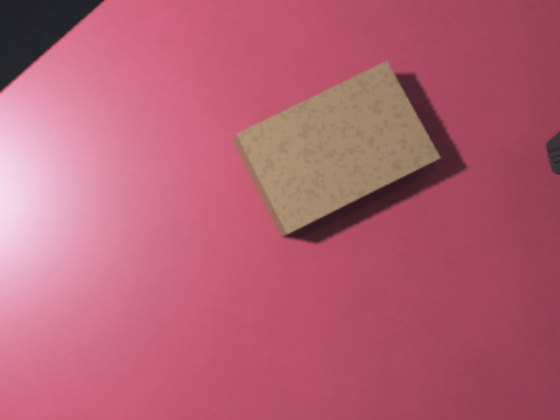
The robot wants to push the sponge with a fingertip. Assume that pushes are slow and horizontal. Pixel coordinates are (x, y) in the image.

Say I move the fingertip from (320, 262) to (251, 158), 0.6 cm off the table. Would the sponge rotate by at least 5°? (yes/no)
yes

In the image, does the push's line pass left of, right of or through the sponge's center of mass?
Left of it

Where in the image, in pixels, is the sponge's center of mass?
(333, 150)

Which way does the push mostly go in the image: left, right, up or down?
up
